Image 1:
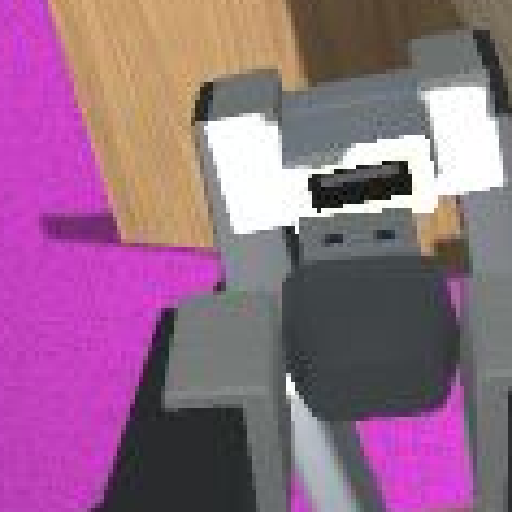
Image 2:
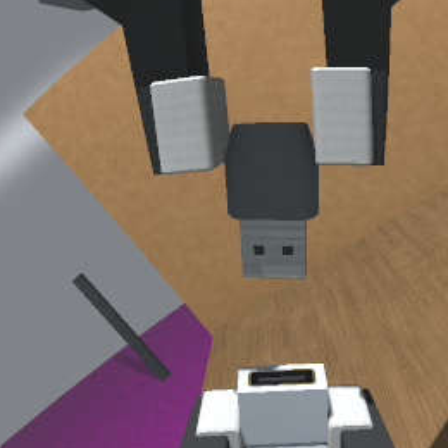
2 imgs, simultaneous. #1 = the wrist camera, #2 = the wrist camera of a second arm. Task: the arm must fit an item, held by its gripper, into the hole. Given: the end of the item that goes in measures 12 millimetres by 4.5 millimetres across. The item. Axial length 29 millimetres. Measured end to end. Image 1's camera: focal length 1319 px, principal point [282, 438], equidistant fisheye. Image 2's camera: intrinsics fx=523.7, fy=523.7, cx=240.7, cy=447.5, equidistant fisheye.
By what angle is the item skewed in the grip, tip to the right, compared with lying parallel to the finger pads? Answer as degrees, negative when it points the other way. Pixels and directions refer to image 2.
-2
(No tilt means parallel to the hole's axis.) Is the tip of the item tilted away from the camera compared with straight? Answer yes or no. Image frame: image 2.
yes
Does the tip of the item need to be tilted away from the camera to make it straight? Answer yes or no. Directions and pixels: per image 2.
no
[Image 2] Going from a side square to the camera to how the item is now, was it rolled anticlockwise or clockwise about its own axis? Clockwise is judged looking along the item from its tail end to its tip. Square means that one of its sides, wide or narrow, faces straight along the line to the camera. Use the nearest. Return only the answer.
Clockwise
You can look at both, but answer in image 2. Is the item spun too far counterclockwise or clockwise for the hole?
Clockwise
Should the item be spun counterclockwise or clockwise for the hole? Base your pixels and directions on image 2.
Counterclockwise
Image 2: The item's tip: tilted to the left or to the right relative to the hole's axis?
Left
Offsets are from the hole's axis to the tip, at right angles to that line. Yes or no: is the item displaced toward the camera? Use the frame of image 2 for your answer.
No
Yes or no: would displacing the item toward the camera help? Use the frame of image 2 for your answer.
Yes
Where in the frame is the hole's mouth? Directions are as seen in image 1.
[360, 184]
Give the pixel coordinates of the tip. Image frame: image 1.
[356, 228]
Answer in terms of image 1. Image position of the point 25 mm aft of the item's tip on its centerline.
[374, 364]
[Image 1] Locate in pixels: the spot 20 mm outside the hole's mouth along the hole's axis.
[366, 264]
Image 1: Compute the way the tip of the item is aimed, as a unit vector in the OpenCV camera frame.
[-0.02, -0.62, 0.78]
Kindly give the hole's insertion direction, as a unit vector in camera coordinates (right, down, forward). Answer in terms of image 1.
[0.02, -0.60, 0.80]
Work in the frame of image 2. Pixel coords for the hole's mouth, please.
[281, 377]
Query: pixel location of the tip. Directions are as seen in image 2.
[275, 274]
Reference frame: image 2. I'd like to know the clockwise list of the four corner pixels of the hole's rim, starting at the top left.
[251, 372], [312, 369], [313, 382], [250, 385]
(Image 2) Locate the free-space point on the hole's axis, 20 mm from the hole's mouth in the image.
[276, 285]
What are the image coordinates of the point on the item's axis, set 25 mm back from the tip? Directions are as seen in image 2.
[270, 146]
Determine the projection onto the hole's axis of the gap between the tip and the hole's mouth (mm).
20.5 mm
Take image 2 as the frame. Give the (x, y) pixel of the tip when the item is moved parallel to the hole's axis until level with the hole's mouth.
[280, 365]
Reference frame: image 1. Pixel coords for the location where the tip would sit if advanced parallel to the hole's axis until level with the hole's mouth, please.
[351, 149]
